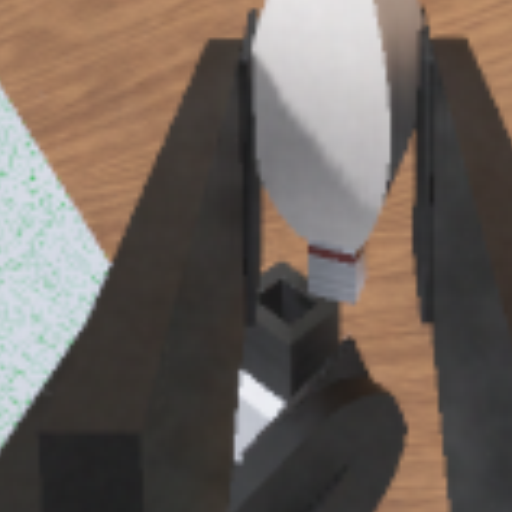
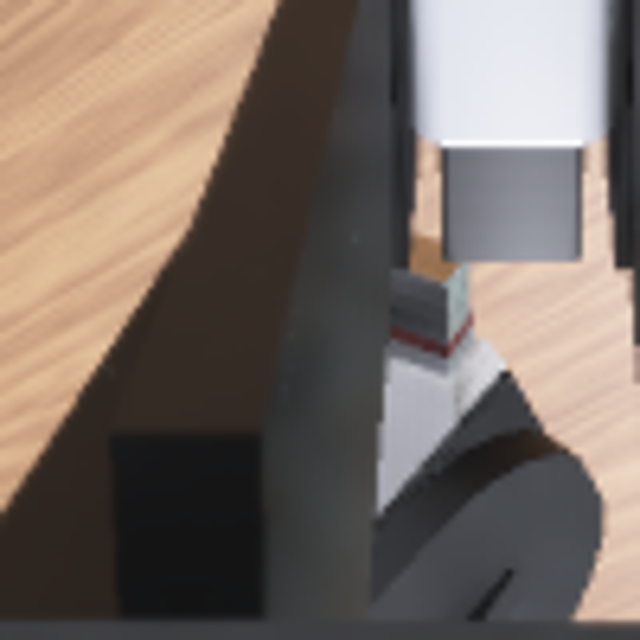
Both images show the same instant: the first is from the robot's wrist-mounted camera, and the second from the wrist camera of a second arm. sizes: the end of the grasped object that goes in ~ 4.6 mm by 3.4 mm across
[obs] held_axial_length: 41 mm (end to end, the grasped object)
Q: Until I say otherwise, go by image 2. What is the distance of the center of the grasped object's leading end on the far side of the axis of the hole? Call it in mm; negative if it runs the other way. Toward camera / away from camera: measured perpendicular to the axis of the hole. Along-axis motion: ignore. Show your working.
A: Image 2: tip at [427, 256], hole at [511, 221]
Image 1: tip at [337, 287], hole at [285, 301]
Let g be the gap along the axis, d the offset away from image 2's camera, and s the offset to the right in image 2
s ≈ -5.4 mm
In image 2 it looks 2.2 mm out along the axis: 0.73 g - 0.68 d - 0.02 s = 2.2
In image 1 it looks 1.1 mm out along the axis: 0.68 g + 0.49 d + 0.54 s = 1.1
Solving: g = 4.6 mm, d = 1.8 mm
Answer: 1.8
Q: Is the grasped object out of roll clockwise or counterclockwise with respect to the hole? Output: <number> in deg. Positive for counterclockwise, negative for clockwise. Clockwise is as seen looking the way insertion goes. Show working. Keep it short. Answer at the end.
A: Across its tip, its midline runs from [395, 245] to [458, 267]
Matched to the hole, that would run from [391, 256] to [462, 256]
So it's rolled about 26° counterclockwise
Answer: 26
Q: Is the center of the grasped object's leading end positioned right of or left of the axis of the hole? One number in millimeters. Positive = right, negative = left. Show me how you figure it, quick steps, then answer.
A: Tip at [427, 256], hole at [511, 221]
Gap along the axis ≈ 4.6 mm
Pushed straight in, it lands at [425, 202]
Its miss has a component of 85.8 px left
Scale that way ≈ 15.98 px/mm
Offset = 85.8 / 15.98 = 5.4 mm
Answer: -5.4
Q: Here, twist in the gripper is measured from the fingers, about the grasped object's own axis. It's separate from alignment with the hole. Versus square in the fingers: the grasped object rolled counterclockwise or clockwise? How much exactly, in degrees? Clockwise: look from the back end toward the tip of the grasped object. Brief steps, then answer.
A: Across its tip, its midline runs from [395, 245] to [458, 267]
Square in the fingers, that would run from [402, 239] to [452, 274]
So it's rolled about 18° clockwise
Answer: 18 deg clockwise
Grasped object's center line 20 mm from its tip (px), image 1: [337, 129]
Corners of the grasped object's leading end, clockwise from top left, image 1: [320, 269], [366, 280], [355, 305], [309, 294]
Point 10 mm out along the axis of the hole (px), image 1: [283, 227]
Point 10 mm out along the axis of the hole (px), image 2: [511, 336]
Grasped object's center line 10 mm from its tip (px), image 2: [430, 368]
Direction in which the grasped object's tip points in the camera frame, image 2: [0.00, -0.84, -0.55]
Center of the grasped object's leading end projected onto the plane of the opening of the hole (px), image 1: [337, 320]
